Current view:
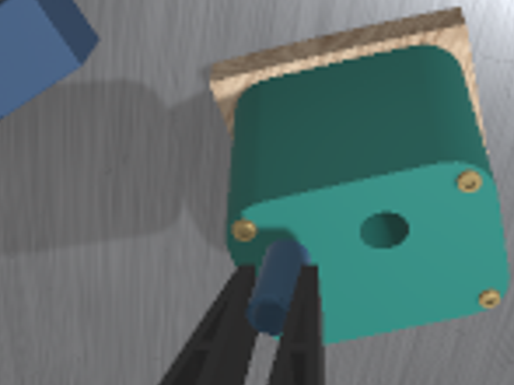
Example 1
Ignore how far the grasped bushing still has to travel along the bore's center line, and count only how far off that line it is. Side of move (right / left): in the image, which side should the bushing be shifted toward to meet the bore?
Right
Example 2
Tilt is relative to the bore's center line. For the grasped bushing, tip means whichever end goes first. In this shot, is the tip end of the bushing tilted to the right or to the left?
It's tilted to the right.
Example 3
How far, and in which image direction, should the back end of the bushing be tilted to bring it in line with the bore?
9° to the right
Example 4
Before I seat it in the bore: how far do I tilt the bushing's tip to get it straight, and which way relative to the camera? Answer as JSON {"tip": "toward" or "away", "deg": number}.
{"tip": "toward", "deg": 11}
